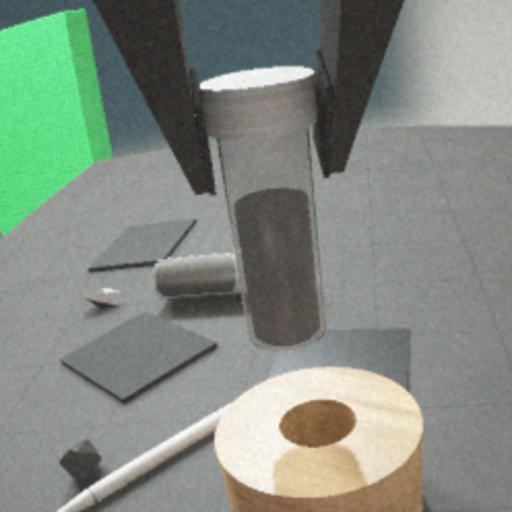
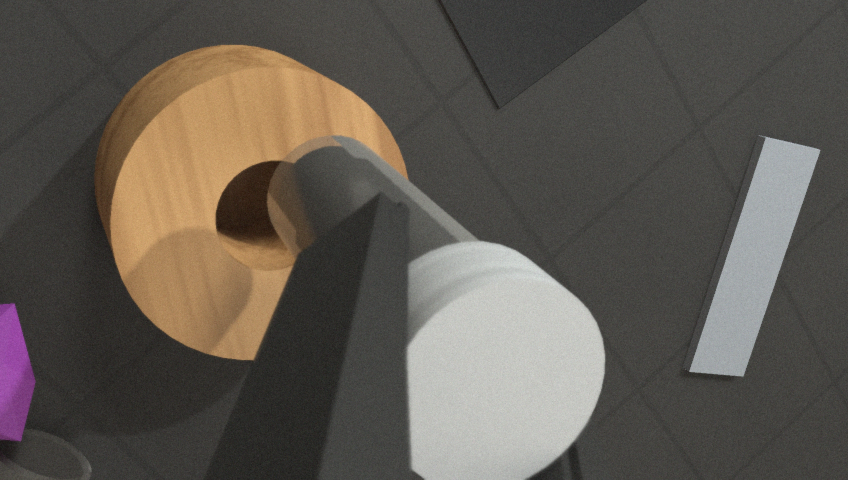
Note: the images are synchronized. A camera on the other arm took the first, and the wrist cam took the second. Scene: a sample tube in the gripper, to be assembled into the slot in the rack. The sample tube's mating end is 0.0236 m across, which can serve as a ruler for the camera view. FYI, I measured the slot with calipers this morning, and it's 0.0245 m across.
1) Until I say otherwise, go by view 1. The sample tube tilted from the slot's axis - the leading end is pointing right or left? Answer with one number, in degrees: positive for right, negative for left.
0
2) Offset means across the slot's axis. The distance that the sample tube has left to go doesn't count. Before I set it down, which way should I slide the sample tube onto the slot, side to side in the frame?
Right
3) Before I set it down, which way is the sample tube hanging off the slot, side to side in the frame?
Left
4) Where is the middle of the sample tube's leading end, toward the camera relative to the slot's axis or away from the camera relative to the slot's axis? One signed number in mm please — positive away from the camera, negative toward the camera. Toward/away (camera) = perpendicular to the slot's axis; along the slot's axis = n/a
+11.1
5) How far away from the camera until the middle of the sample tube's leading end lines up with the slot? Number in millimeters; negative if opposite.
-11.1
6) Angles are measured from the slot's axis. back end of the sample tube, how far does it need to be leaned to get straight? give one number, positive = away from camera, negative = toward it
+3°
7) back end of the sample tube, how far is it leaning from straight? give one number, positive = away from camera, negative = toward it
-3°
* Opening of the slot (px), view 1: [317, 422]
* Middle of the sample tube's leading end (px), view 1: [287, 332]
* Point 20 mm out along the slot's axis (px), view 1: [310, 368]
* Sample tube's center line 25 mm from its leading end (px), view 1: [277, 257]
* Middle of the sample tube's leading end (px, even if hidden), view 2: [328, 195]
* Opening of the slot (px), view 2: [273, 216]
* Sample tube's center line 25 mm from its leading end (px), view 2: [369, 241]
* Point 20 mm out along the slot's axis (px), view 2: [298, 245]
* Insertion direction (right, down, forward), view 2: [-0.38, -0.30, 0.87]
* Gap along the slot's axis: 26.8 mm
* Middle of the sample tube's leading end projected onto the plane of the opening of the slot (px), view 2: [290, 161]
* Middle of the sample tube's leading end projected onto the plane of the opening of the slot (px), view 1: [297, 403]
